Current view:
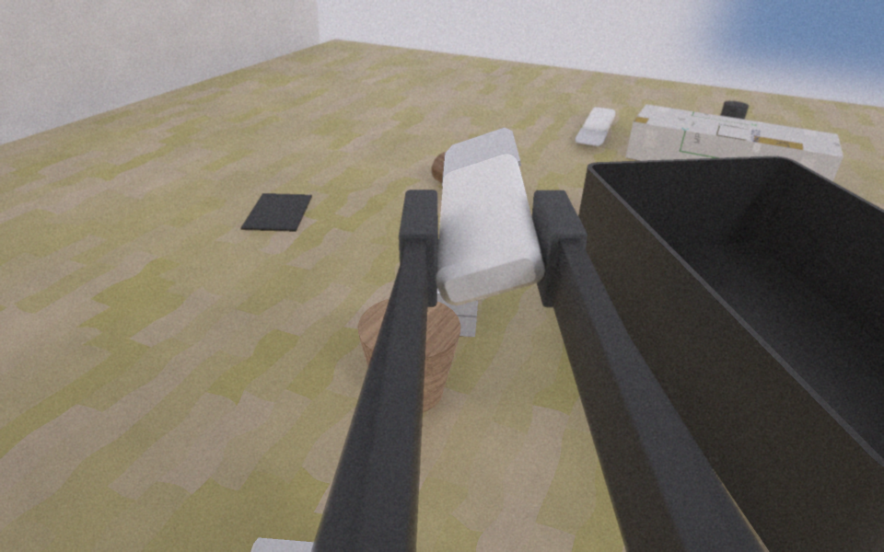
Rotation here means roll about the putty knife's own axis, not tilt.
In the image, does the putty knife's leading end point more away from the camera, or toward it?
Away
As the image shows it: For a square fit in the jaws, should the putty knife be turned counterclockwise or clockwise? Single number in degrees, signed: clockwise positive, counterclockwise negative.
20
